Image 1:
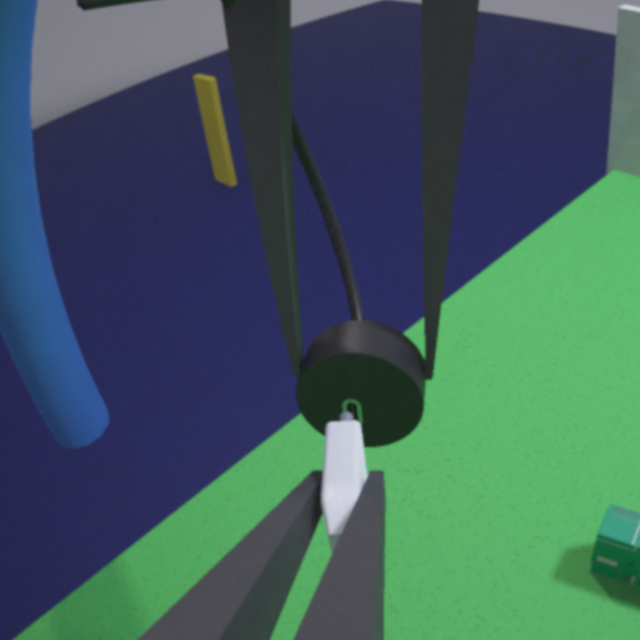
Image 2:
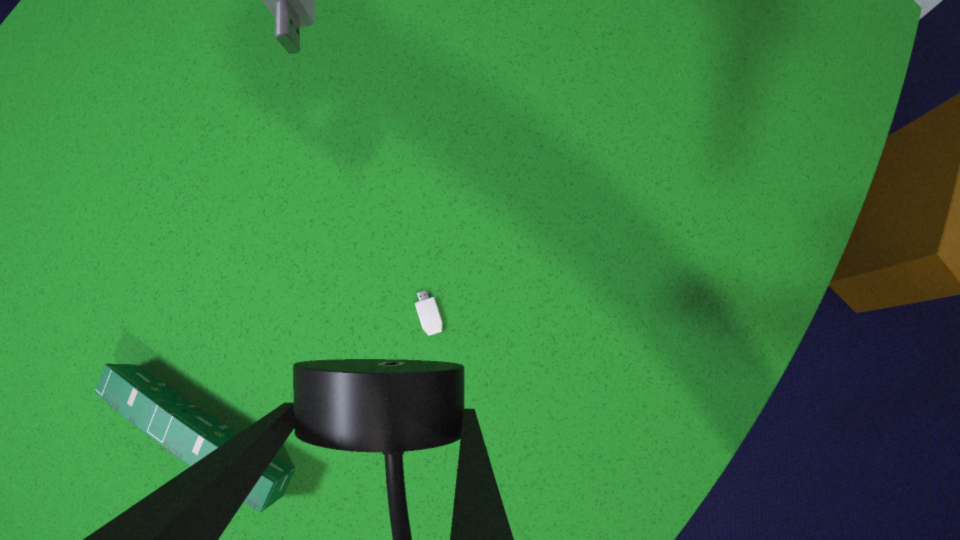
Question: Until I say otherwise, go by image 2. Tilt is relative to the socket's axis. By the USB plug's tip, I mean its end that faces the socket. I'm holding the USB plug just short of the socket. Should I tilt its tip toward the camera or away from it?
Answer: Toward the camera.

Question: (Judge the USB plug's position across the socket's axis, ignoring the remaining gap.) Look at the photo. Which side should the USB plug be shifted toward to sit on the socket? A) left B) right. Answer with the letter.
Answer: B

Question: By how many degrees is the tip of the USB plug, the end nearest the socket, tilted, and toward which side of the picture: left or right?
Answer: 8° to the right

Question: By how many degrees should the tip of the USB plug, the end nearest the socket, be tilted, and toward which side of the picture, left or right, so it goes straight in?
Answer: 8° to the left

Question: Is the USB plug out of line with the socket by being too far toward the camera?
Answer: Yes

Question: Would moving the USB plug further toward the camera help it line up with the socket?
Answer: No

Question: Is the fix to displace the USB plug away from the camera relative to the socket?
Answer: Yes
